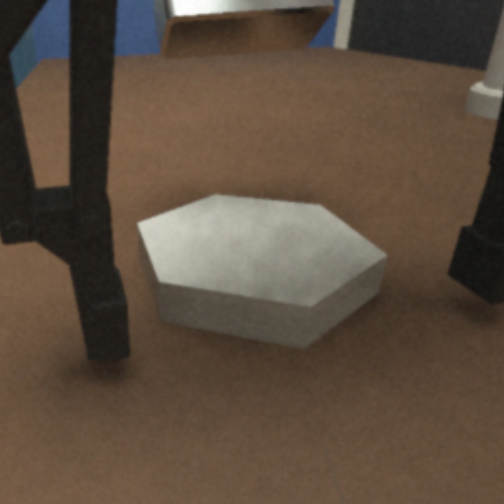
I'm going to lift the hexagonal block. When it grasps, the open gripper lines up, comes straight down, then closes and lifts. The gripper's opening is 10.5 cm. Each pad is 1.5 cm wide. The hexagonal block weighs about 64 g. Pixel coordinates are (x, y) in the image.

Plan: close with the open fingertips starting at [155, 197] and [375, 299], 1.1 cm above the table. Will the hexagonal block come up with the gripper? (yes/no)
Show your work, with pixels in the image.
Way in: clear.
The fingers overlap it by 0.3 cm from their tips.
Width at the pads: 7.5 cm
Once gripped, the pads press on it head-on.
Weight: about 64 g
Center of mass: [250, 255], 0.3 cm horizontally from the middle of where it's gripped
The pads can hold that.
Answer: yes
